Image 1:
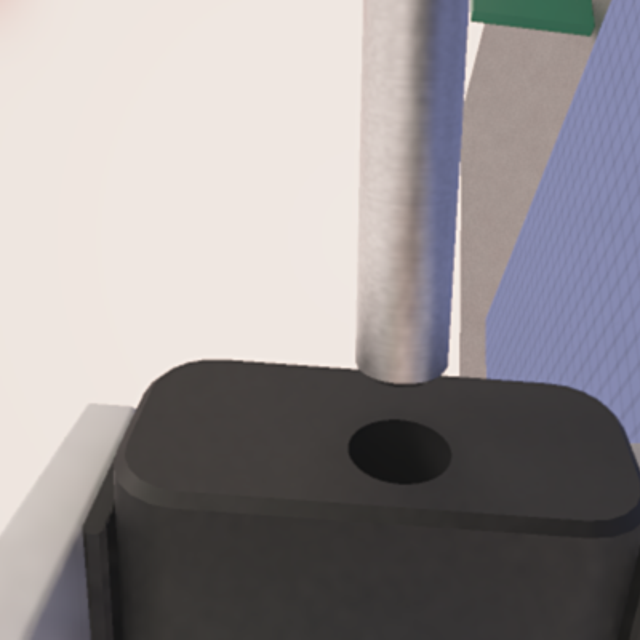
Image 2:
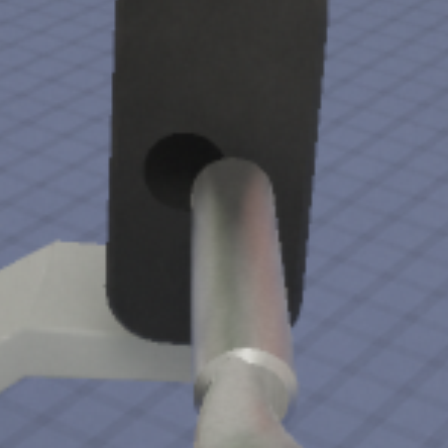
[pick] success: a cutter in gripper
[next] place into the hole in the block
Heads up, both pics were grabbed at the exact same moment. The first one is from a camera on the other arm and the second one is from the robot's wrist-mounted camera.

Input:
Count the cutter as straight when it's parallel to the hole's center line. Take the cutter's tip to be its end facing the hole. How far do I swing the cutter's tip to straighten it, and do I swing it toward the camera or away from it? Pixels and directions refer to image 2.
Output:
3°, toward the camera

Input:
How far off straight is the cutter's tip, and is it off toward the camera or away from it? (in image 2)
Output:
3°, away from the camera

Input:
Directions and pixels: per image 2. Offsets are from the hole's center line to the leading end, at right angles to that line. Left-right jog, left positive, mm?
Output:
5 mm

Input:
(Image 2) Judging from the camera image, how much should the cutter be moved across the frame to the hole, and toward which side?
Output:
5 mm toward the left

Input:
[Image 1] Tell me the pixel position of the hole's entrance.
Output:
x=399, y=450

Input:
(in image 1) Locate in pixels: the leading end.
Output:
x=401, y=369

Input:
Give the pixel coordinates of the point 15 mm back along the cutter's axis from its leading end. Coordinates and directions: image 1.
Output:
x=407, y=212

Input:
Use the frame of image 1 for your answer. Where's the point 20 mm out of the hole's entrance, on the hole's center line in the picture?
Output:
x=420, y=243

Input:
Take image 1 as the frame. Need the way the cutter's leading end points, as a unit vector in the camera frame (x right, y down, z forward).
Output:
[-0.03, 0.95, 0.32]

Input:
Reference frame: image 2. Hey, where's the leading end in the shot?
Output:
x=231, y=193

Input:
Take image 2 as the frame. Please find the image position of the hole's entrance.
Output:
x=185, y=172

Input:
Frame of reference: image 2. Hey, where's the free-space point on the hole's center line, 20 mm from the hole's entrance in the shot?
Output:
x=167, y=254

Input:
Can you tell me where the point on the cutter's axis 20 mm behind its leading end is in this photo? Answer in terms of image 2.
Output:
x=237, y=272

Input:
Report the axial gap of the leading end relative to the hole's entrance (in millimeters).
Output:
5 mm

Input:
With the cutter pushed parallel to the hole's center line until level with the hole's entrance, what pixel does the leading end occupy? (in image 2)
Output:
x=234, y=174

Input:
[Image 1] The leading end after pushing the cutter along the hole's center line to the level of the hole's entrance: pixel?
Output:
x=397, y=415
